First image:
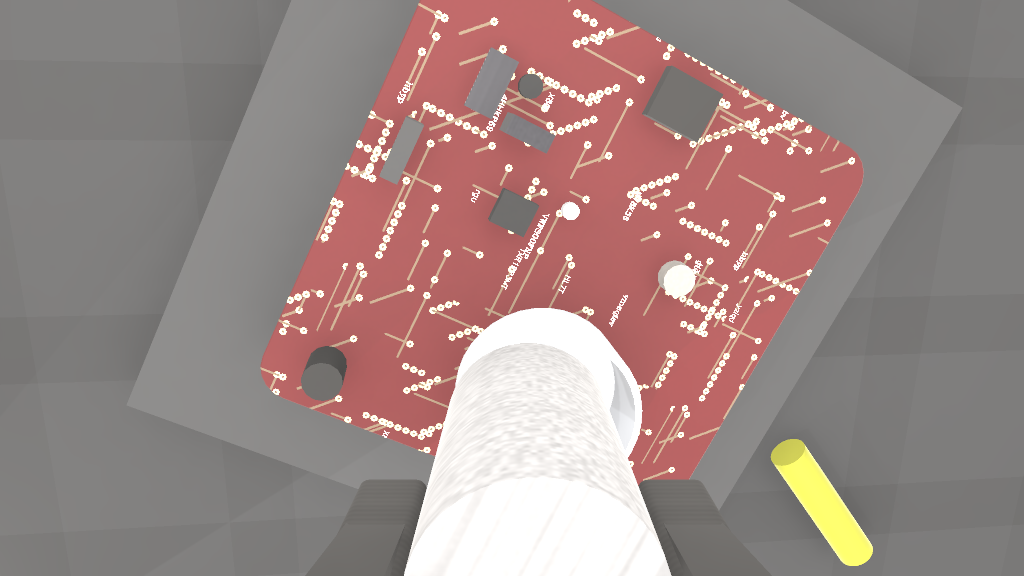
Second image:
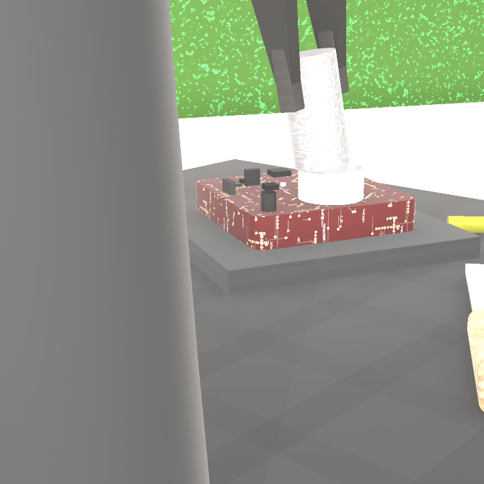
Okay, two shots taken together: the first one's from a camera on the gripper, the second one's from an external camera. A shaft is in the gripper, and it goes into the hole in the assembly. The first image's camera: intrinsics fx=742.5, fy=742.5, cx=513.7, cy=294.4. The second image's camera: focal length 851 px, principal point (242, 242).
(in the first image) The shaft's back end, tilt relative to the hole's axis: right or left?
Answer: left

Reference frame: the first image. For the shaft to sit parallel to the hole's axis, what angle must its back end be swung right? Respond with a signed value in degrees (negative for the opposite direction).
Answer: 5
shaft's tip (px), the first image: (527, 420)

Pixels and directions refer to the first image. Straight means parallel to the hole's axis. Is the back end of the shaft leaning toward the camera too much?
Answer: Yes

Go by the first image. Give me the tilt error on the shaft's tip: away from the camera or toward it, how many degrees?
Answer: Away from the camera, 8°
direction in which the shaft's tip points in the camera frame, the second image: [0.17, 0.94, 0.31]

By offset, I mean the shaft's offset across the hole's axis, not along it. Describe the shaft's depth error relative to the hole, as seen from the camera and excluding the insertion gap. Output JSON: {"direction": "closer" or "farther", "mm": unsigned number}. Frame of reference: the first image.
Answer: {"direction": "closer", "mm": 3.2}
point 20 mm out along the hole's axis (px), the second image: (331, 127)
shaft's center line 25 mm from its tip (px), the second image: (315, 114)

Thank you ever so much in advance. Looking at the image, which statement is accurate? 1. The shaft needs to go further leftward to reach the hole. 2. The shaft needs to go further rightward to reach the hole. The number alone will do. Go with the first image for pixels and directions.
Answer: 2

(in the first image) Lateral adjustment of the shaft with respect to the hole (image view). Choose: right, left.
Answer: Right
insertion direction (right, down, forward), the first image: [-0.13, -0.27, 0.95]
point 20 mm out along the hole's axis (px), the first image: (576, 478)
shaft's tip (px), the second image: (322, 163)
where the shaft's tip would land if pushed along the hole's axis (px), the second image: (322, 168)
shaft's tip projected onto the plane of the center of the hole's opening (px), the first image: (525, 414)
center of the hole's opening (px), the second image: (331, 167)
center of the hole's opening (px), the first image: (552, 421)
